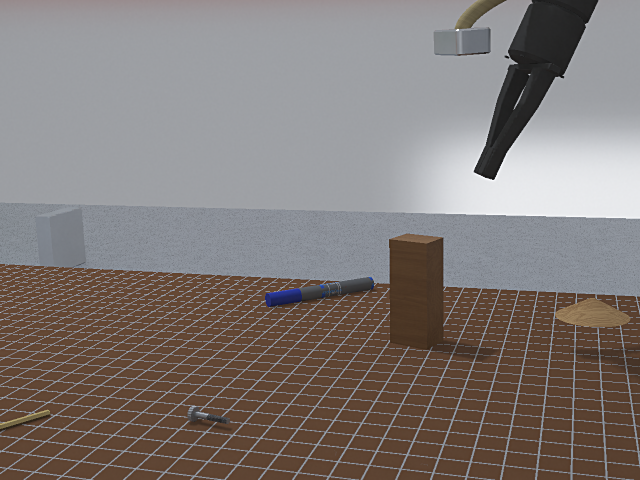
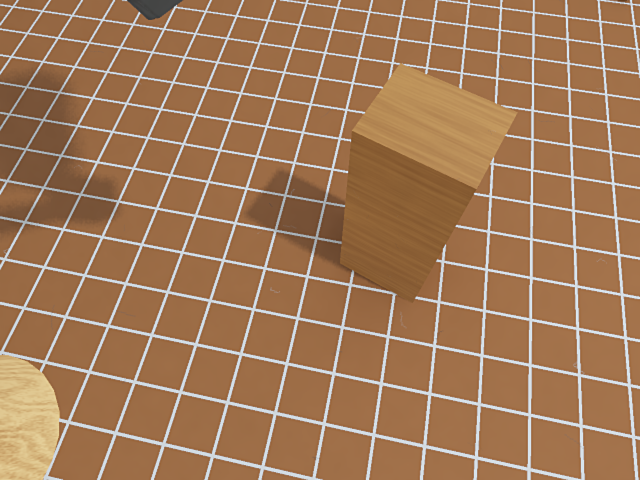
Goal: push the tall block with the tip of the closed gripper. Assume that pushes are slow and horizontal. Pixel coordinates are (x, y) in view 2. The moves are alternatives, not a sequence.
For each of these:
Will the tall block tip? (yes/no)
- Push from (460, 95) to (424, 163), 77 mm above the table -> yes
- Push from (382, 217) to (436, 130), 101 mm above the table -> yes
